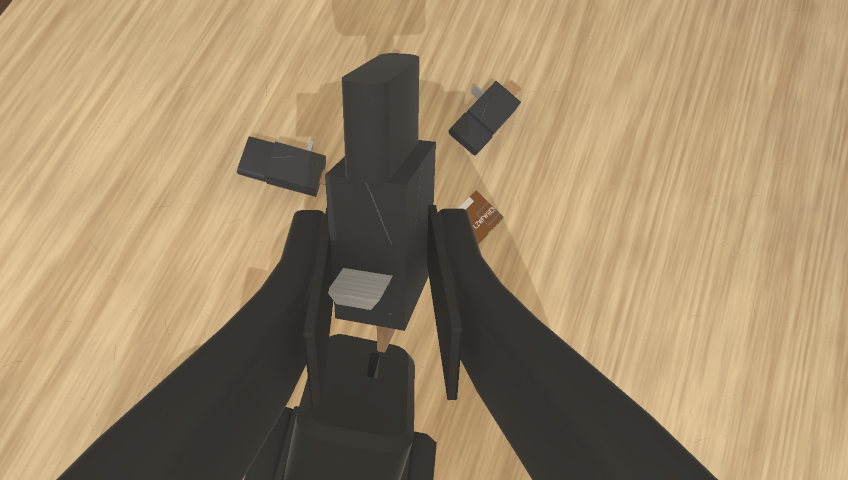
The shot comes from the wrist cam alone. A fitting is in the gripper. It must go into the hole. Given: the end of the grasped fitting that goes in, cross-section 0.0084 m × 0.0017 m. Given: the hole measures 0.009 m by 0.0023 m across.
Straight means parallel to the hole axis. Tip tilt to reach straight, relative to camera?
7° toward the camera.
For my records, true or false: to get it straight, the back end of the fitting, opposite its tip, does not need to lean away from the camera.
False
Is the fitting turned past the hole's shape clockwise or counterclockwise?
clockwise
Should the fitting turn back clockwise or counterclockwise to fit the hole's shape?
counterclockwise
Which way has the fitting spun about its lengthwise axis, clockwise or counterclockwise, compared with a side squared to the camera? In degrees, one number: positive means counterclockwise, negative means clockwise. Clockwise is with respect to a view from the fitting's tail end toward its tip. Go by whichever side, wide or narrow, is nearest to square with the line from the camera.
-18
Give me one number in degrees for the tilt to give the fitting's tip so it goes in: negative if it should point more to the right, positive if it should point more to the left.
+12°
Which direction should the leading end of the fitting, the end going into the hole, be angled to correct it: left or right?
left
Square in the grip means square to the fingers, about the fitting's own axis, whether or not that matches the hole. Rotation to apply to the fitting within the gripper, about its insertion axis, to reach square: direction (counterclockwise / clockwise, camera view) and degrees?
counterclockwise, 18°
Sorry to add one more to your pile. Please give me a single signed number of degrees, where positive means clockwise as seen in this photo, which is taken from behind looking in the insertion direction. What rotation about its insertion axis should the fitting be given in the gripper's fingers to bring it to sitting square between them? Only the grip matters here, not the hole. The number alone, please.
-18
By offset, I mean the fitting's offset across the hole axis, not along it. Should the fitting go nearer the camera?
No
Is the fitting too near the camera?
Yes
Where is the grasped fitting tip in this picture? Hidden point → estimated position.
(387, 339)
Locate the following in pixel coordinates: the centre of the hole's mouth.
(373, 364)
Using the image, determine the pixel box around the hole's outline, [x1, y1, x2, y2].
[366, 352, 379, 378]
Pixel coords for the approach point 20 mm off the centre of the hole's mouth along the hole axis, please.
(393, 292)
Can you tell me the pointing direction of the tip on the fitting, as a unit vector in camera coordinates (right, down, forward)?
[-0.03, 0.87, 0.50]
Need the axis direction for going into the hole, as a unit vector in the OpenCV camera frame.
[-0.25, 0.88, 0.39]
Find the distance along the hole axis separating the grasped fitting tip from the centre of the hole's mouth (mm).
12.0 mm
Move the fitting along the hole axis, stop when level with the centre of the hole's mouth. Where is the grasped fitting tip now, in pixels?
(375, 383)
